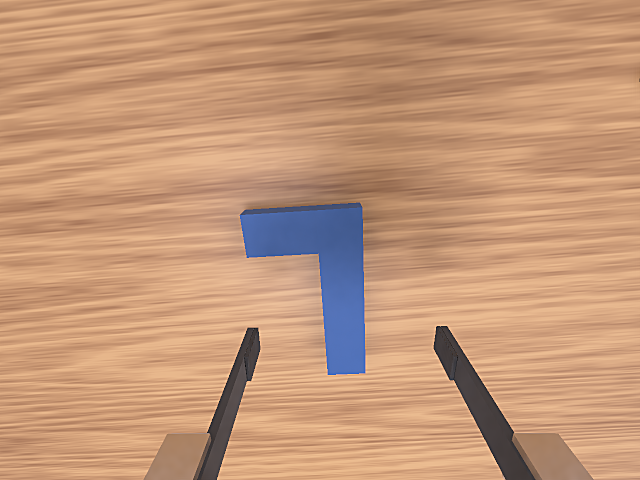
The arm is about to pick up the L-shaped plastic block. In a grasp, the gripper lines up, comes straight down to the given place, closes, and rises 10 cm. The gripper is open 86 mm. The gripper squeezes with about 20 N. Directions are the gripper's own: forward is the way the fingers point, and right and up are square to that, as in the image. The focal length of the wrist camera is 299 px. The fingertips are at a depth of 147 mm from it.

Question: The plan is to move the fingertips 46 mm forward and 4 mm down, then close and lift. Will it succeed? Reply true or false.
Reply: true

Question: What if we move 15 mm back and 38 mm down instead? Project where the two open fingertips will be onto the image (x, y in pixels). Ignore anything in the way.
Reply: [260, 421] and [436, 421]

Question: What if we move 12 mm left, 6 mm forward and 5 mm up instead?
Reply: [238, 321] and [408, 319]

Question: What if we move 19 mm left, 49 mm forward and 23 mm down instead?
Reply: [249, 319] and [377, 318]

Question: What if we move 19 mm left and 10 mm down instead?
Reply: [225, 355] and [395, 354]

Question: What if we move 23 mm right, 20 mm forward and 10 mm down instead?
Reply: [308, 328] and [461, 327]

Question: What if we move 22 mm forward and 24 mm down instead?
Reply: [270, 347] and [416, 346]

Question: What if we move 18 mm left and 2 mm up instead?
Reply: [222, 334] and [398, 333]

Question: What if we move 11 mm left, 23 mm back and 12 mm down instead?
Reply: [226, 395] and [424, 394]
